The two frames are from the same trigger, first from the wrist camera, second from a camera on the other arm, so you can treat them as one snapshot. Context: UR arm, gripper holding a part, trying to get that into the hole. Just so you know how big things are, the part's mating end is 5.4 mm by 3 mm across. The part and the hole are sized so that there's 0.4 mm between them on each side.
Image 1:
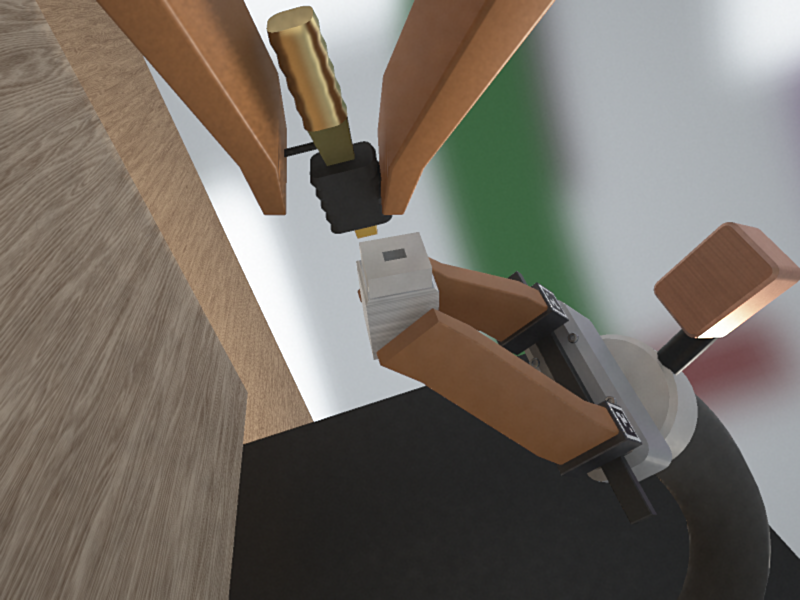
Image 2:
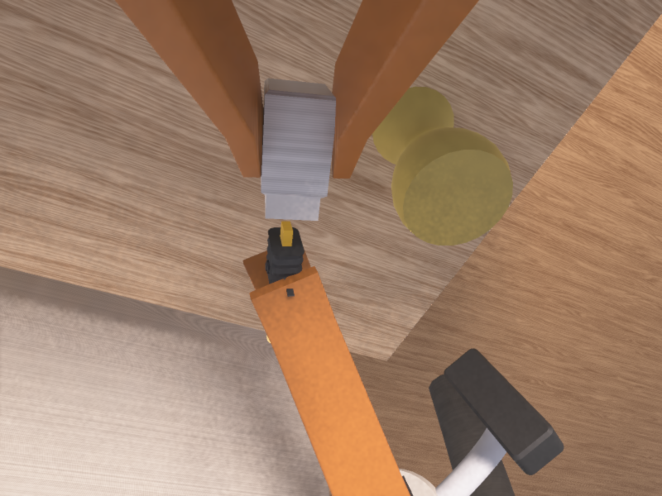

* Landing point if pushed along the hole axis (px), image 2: (289, 198)
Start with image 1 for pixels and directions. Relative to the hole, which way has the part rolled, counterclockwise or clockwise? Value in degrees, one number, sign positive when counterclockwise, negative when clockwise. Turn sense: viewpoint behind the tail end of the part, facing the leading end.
-6
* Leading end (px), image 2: (287, 225)
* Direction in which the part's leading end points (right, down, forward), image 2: [0.14, -0.77, -0.62]
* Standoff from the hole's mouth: 9.4 mm
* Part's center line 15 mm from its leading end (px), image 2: (283, 261)
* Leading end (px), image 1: (367, 232)
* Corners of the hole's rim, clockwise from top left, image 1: (382, 252), (404, 248), (407, 257), (384, 261)
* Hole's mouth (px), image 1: (394, 254)
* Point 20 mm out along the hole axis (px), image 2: (285, 264)
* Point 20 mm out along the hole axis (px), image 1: (390, 194)
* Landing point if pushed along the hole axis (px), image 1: (370, 259)
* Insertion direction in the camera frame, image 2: [0.12, -0.87, -0.48]
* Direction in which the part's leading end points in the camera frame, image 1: [0.21, 0.62, 0.76]
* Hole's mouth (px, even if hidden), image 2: (290, 207)
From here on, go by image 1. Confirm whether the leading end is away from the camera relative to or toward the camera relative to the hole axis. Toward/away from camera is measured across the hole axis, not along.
Toward
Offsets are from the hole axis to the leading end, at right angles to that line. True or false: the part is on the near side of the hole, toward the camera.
True
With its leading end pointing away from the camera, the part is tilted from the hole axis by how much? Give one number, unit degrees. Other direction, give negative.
+1
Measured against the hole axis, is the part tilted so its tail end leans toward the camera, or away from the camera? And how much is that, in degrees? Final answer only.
Toward, 1 deg
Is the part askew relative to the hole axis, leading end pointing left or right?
Right
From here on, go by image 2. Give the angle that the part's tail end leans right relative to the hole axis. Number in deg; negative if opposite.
-1
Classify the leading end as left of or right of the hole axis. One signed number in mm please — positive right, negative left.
-0.5
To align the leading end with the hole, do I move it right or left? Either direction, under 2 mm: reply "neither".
neither
